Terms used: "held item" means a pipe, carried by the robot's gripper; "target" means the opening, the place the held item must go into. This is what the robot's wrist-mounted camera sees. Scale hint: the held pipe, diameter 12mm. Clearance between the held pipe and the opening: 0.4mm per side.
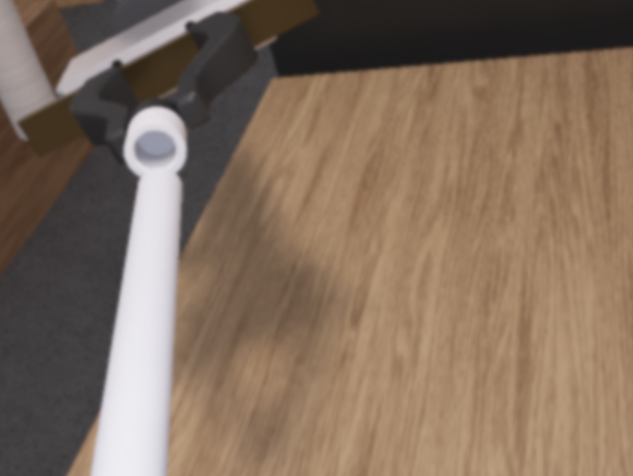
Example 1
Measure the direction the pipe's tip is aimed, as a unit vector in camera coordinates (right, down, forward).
[-0.01, -0.38, 0.93]

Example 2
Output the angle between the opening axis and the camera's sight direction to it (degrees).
22.4 degrees

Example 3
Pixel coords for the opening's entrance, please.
[155, 151]

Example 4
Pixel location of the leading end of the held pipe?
[160, 187]

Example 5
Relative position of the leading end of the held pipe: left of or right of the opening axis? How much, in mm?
right, 2.6 mm

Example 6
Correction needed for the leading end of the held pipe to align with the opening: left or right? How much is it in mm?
left, 2.6 mm

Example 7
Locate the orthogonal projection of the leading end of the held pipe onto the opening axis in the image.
[151, 184]

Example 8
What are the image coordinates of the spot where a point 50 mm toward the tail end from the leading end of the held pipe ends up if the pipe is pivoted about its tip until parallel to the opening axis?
[150, 283]

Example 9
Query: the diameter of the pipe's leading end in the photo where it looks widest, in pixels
43 px

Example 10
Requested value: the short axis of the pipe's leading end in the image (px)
39 px

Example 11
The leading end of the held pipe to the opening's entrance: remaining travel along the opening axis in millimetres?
23.6 mm

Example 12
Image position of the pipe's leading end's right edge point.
[181, 190]

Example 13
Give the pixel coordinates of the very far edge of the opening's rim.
[153, 170]

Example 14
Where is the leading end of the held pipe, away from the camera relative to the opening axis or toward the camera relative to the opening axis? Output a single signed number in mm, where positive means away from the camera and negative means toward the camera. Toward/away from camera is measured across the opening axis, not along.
0.8

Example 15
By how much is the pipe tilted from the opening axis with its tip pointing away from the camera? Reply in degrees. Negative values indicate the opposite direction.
-1.3

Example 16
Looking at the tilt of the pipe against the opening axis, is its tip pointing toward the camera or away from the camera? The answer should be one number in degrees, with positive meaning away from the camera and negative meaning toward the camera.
-1.3
